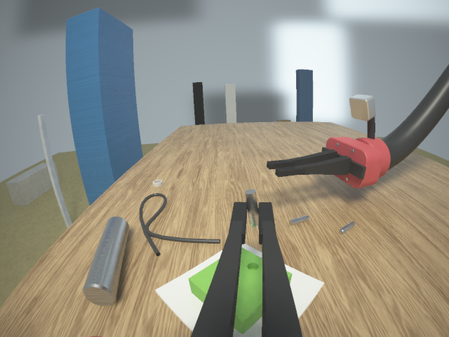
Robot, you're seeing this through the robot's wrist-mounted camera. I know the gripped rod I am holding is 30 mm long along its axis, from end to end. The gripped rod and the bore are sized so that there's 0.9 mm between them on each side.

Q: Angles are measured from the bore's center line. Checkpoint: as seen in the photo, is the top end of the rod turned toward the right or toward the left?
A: left
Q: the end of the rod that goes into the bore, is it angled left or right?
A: right
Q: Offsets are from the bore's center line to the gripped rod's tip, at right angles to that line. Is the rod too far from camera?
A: Yes
